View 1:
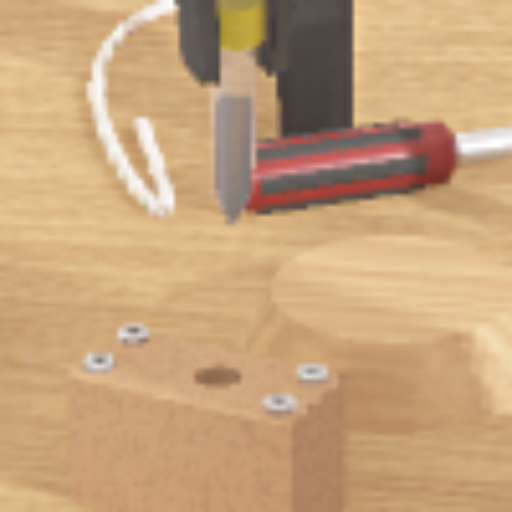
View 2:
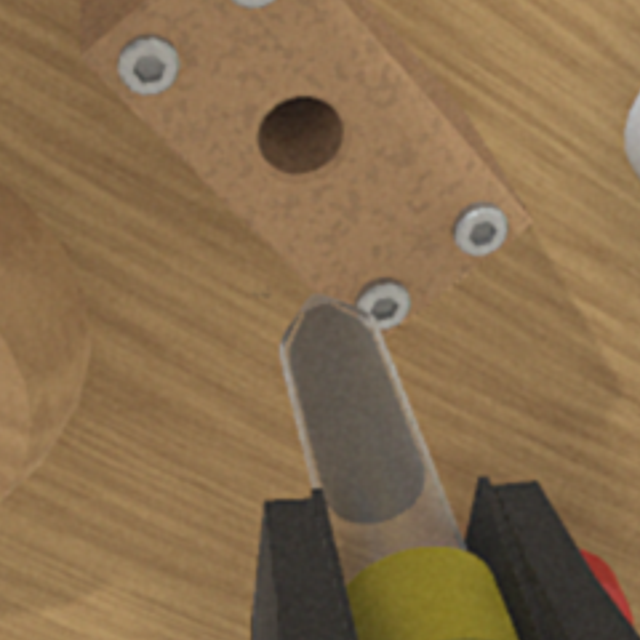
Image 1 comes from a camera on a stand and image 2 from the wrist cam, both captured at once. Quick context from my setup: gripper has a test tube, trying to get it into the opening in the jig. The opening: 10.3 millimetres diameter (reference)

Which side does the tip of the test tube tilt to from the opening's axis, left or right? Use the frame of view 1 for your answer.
left
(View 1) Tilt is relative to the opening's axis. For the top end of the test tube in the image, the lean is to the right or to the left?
right
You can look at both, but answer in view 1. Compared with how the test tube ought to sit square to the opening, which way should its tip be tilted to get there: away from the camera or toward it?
Toward it
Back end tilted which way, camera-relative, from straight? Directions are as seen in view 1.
Toward the camera.
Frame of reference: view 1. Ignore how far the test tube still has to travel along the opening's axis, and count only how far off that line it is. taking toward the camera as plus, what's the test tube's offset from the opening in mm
-1 mm
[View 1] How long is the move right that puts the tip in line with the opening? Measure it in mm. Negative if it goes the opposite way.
-4
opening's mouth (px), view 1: (218, 373)
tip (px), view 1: (232, 224)
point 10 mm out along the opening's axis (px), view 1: (217, 332)
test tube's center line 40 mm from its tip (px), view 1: (235, 50)
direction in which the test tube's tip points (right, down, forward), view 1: [-0.01, 0.79, 0.61]
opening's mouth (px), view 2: (301, 138)
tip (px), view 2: (316, 304)
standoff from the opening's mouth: 35 mm
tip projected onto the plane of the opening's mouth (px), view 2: (268, 141)
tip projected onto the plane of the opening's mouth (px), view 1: (234, 370)
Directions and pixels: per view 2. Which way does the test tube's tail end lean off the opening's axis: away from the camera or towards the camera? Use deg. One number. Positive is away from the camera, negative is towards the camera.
-5
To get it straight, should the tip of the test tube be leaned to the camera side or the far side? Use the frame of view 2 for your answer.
Lean it 5° to the camera side.
